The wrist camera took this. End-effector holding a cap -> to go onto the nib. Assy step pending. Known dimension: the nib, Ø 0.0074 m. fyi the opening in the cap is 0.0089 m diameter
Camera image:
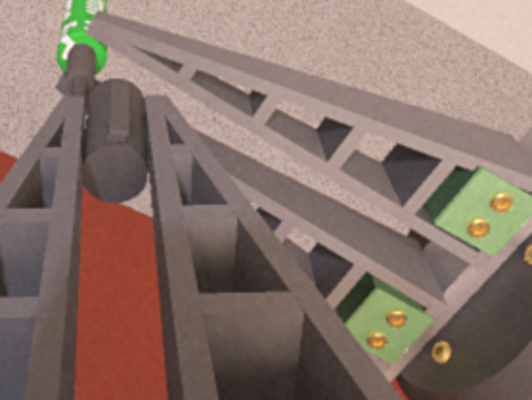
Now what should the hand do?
Shift the cap 8 mm left. Then slide it straight on.
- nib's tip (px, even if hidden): (78, 102)
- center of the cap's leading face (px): (116, 103)
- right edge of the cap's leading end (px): (144, 104)
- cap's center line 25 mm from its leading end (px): (114, 163)
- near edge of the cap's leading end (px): (117, 77)
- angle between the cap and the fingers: 2°
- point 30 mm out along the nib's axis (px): (71, 179)
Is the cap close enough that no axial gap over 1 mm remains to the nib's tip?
yes
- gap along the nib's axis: 0 mm
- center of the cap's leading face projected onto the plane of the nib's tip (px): (116, 102)
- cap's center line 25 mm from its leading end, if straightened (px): (118, 164)
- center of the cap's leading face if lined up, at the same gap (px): (77, 103)
